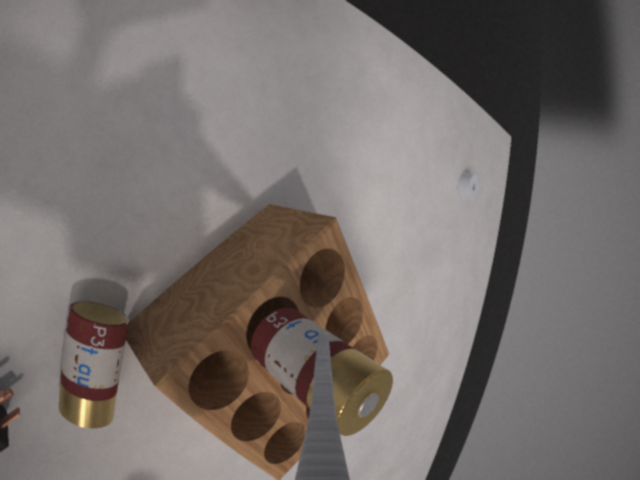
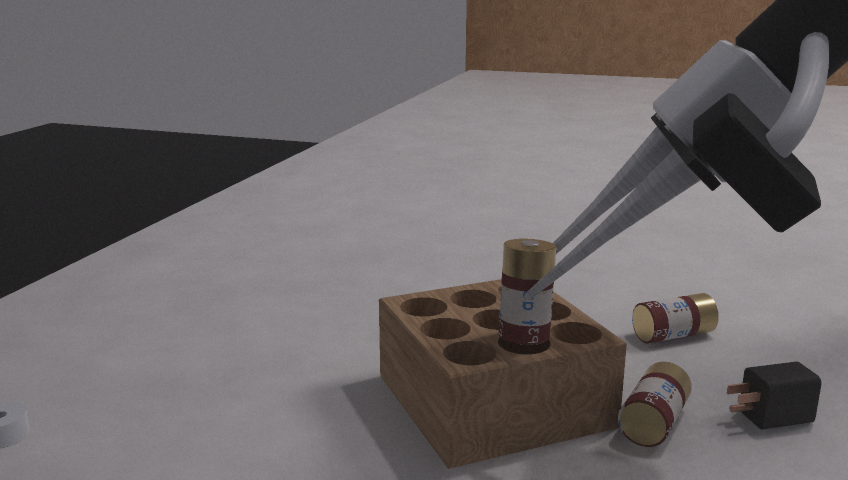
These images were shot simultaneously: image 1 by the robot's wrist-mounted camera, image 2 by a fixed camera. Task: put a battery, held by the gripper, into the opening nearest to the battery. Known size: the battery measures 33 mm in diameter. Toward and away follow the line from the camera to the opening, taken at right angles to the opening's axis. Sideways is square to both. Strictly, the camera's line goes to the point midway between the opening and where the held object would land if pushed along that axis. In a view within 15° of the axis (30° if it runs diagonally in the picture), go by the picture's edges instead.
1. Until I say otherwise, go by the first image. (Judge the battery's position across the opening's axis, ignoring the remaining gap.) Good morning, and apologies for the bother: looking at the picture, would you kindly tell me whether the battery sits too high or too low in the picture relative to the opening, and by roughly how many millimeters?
Too low, by 2.8 mm

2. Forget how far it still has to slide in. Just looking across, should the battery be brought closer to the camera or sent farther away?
closer

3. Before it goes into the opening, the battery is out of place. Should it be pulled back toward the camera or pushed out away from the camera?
Pulled back

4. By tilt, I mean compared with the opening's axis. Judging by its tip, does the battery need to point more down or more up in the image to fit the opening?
down
